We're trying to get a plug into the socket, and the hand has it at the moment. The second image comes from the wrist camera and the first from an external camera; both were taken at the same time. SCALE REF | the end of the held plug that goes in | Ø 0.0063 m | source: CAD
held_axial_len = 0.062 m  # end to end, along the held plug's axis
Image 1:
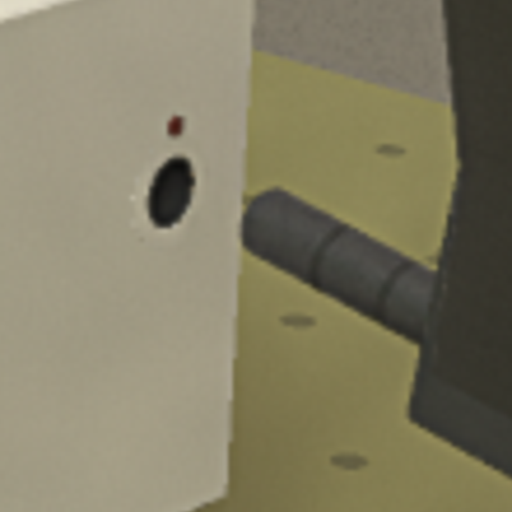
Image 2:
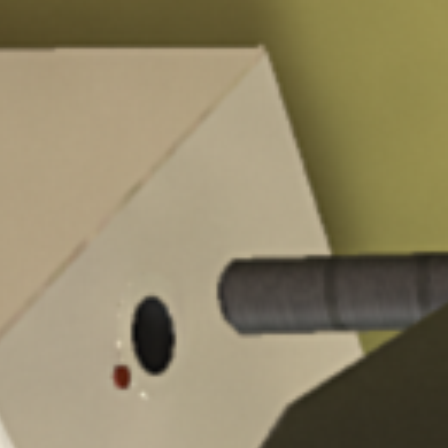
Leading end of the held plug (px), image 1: [257, 216]
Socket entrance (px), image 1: [170, 192]
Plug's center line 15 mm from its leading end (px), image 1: [386, 286]
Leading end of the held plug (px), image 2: [227, 297]
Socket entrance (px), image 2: [153, 335]
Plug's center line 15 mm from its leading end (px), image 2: [408, 291]
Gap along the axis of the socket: 7.3 mm
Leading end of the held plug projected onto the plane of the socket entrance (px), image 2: [146, 296]
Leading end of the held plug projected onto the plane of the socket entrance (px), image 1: [192, 195]
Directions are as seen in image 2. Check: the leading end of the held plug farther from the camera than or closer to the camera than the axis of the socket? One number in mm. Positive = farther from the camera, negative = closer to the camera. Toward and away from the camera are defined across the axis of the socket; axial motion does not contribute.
-0.8
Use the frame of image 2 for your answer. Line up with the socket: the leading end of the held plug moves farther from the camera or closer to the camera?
Farther
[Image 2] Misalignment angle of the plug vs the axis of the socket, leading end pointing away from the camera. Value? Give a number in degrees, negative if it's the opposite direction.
-8.8
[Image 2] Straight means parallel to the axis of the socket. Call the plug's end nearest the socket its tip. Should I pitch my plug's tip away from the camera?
Yes.
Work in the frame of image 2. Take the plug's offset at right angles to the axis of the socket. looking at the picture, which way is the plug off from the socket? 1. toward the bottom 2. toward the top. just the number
2
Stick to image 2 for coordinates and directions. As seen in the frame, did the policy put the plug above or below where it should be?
Above
